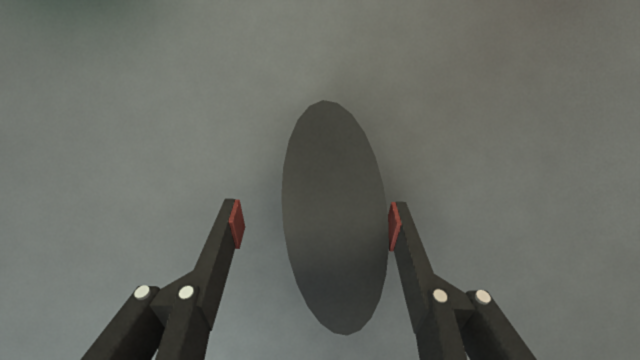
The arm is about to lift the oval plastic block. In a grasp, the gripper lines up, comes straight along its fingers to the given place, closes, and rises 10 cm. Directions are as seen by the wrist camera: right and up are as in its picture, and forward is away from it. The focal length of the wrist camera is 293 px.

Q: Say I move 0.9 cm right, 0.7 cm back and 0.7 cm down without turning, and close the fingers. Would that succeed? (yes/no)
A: yes
